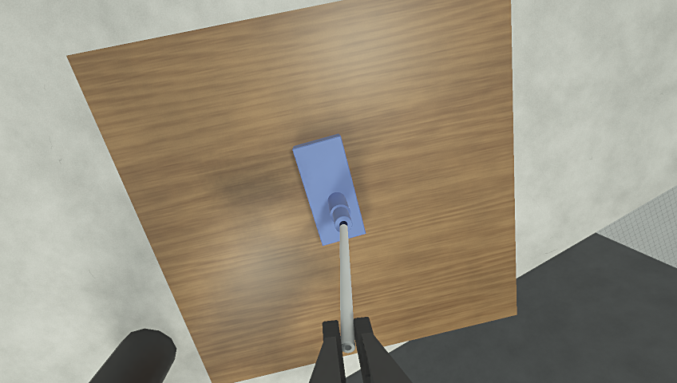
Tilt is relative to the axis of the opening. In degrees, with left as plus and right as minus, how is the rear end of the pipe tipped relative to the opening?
+6°
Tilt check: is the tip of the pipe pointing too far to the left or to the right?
right
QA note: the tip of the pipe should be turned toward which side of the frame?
Left
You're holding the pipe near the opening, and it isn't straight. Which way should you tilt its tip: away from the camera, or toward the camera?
away
